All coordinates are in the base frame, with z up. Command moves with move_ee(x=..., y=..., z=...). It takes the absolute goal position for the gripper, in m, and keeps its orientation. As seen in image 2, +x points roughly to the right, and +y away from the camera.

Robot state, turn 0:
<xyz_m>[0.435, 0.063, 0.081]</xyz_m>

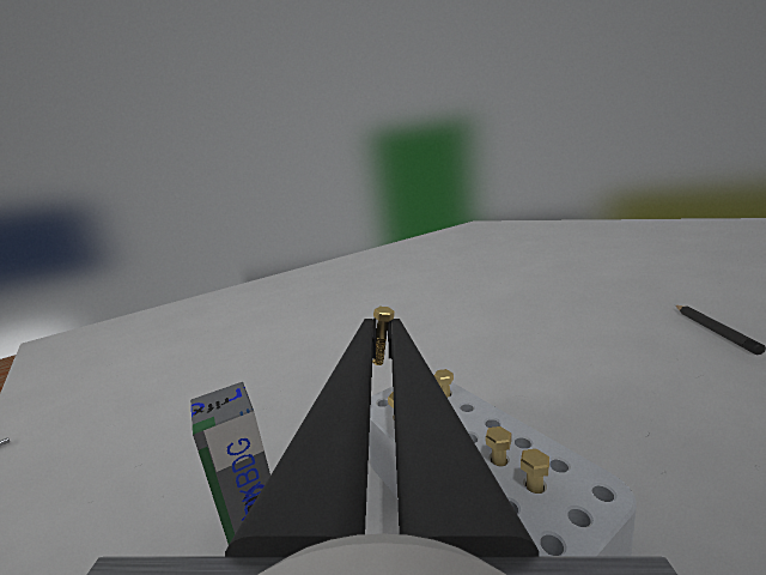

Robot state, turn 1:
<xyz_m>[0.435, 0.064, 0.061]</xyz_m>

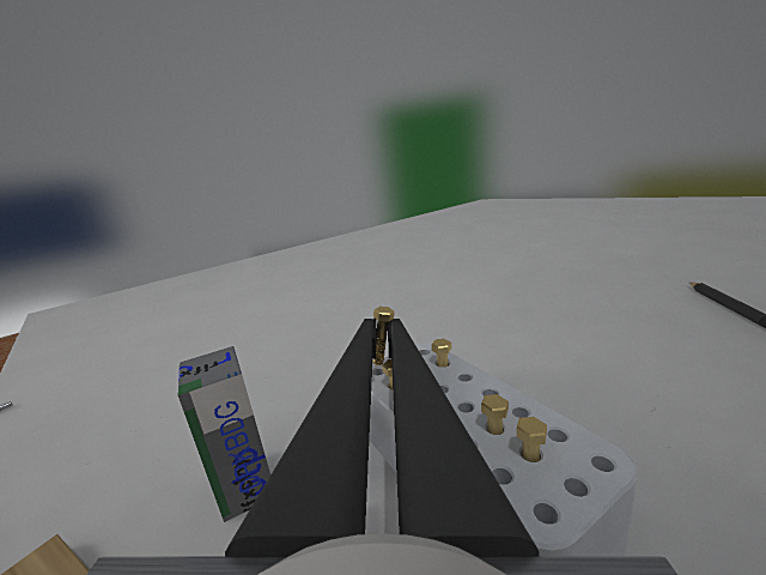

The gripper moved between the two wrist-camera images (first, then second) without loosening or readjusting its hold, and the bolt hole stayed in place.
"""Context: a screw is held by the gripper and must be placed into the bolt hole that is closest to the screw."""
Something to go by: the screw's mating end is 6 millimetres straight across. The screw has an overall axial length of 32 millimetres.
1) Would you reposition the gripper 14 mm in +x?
move_ee(x=0.449, y=0.064, z=0.061)
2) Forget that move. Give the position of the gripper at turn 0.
[0.435, 0.063, 0.081]
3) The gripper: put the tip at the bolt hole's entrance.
move_ee(x=0.435, y=0.061, z=0.058)
